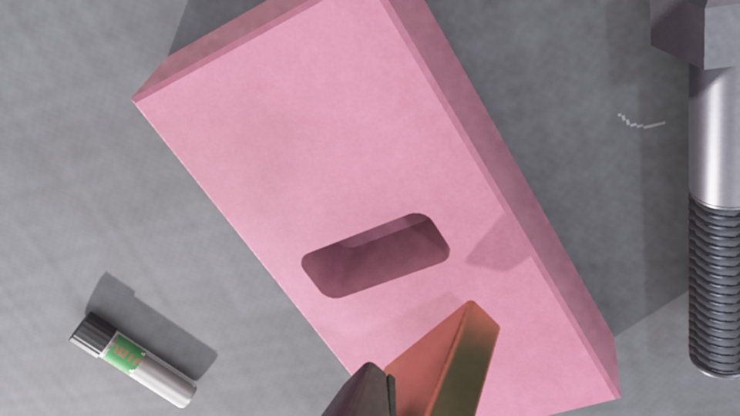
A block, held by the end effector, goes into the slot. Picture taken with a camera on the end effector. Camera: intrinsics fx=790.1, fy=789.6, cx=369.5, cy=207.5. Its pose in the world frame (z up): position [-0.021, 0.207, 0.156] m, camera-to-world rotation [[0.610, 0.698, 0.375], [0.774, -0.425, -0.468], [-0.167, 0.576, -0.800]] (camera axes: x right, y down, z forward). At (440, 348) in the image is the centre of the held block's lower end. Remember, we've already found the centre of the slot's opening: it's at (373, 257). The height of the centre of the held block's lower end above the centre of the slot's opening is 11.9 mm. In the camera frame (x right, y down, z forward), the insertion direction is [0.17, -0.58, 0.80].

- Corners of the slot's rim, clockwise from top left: (294, 258), (424, 207), (456, 257), (328, 302)
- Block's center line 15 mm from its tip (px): (424, 387)
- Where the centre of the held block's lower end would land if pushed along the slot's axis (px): (445, 311)

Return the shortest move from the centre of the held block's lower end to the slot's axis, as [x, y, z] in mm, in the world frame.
[-20.9, -4.9, 0.0]

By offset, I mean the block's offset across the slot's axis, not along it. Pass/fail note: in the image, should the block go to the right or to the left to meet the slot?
To the left

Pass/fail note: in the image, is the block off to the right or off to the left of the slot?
Off to the right

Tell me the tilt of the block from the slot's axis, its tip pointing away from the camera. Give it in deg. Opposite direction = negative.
11.7

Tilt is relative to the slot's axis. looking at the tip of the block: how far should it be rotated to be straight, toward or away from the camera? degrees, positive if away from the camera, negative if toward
-11.7°

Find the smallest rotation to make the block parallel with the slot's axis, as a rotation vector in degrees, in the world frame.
[2, 15, 0]

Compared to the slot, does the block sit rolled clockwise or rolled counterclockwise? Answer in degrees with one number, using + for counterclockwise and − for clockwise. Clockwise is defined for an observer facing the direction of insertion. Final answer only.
19.9

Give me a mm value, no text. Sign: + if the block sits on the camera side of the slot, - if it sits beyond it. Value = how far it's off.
-11

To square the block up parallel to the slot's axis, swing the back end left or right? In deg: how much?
8.9° right

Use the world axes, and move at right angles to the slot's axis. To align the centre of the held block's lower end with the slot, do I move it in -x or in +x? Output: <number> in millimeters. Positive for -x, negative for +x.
21
